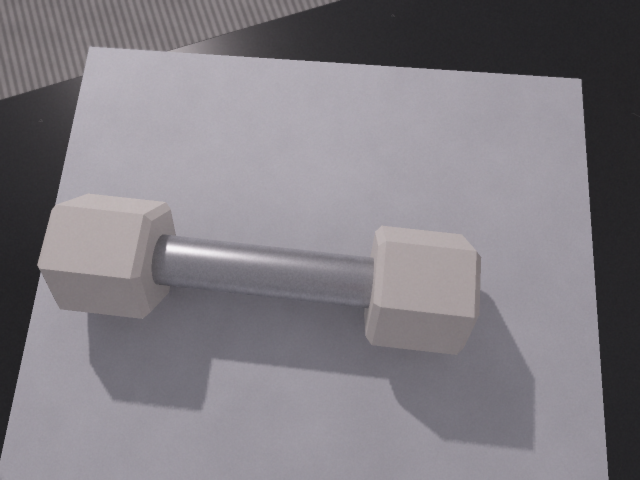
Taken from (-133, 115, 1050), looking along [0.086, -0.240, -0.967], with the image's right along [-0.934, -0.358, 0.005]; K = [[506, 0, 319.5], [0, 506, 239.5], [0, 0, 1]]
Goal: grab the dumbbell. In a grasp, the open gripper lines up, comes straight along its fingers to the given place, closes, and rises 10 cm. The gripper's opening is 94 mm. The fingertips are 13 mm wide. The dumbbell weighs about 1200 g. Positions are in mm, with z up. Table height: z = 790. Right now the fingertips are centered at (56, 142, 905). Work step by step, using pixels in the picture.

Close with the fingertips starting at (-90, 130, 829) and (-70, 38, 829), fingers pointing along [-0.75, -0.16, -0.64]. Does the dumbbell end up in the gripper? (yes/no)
Open fingertips: (208, 369) and (250, 165)
Their height above the table: 39 mm
Way in: clear.
The fingers overlap it by 3 mm from their tips.
They meet a corner or a slope.
That's too steep for friction to hold.
Answer: no
